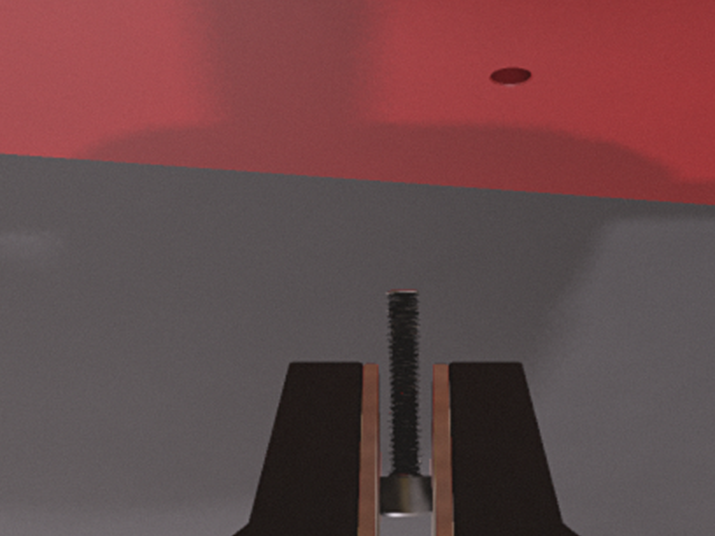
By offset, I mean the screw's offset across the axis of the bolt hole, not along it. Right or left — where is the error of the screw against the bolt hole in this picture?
Left
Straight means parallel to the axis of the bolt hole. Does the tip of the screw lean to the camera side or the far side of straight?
It leans to the camera side, by 11°.
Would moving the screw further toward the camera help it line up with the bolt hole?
No
